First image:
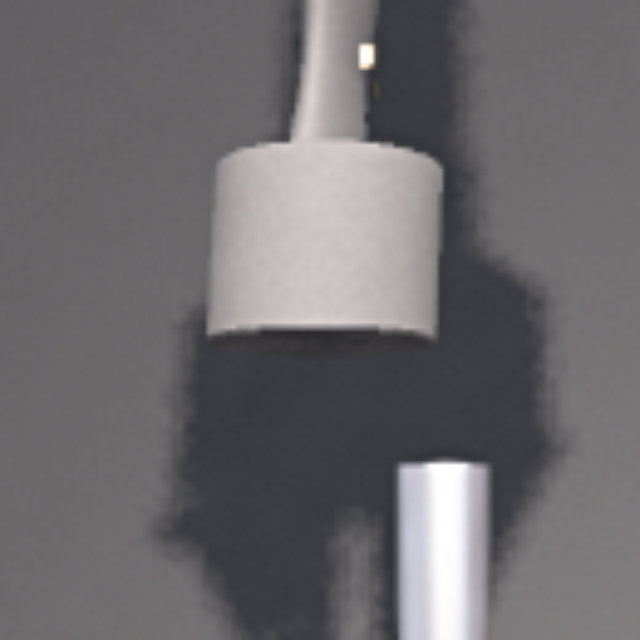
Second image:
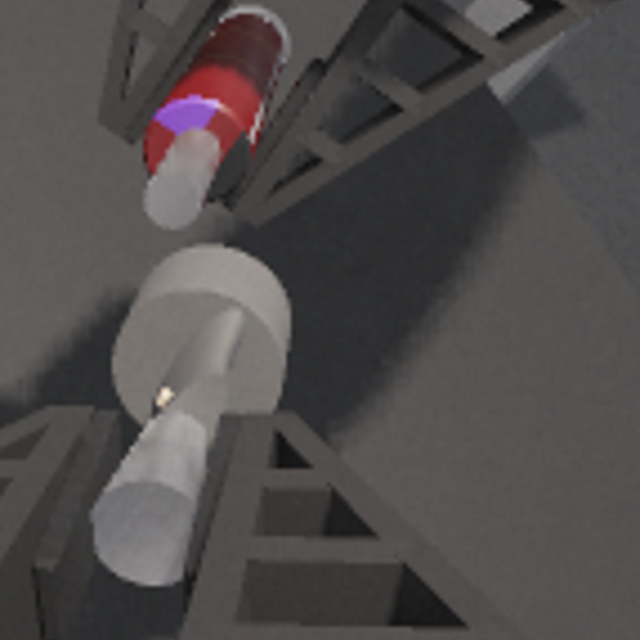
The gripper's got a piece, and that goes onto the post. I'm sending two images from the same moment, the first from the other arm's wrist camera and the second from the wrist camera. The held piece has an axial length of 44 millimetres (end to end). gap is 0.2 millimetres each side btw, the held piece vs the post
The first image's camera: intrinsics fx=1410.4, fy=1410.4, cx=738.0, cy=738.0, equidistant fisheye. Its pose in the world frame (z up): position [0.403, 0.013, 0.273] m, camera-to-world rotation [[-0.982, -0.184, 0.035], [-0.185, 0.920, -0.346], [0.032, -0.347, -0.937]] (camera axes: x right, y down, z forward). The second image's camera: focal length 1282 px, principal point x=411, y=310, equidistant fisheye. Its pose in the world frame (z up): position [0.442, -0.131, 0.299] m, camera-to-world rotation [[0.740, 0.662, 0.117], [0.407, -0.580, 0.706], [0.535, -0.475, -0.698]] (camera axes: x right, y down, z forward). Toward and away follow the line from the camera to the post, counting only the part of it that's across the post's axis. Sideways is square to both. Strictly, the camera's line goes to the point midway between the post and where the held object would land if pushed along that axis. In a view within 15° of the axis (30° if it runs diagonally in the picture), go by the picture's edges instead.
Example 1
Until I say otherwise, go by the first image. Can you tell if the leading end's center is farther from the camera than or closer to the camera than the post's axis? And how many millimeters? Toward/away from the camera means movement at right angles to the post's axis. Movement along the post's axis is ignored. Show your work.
The first image: leading end at x=321, y=343, post at x=443, y=465
The second image: leading end at x=213, y=319, post at x=172, y=201
Let g be the gap along the axis, d the offset away from the first image's camera, and s the offset to the right in the first image
s ≈ -9.0 mm
In the first image it looks 9.3 mm out along the axis: 1.0 g - 0.04 d = 9.3
In the second image it looks 9.6 mm out along the axis: 0.33 g + 0.94 d + 0.08 s = 9.6
Solving: g = 9.6 mm, d = 7.6 mm
So: farther, 7.6 mm
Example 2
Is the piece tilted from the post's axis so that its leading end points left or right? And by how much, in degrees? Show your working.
Leading end at x=321, y=343
20 mm back along its center line: x=334, y=88
If it were straight, that would be at x=332, y=88
The difference has a component of 2.0 px right
At about 13.05 px/mm, that's 2.0 / 13.05 = 0.2 mm
Its back end leans asin(0.2 / 20) = 1° that way, so its leading end points left
So: left, 1 deg
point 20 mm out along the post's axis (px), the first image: x=449, y=185
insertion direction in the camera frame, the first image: [-0.01, 0.99, 0.15]
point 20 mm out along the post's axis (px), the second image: x=143, y=262
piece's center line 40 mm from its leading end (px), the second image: x=155, y=508
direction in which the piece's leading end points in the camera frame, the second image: [-0.02, -0.37, 0.93]
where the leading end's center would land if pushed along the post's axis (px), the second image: x=222, y=288
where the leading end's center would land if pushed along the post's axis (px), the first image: x=319, y=470
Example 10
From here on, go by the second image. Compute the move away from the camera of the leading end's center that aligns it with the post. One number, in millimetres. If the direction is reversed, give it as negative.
-7.6
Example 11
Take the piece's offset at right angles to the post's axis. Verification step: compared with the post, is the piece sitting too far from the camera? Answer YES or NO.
YES
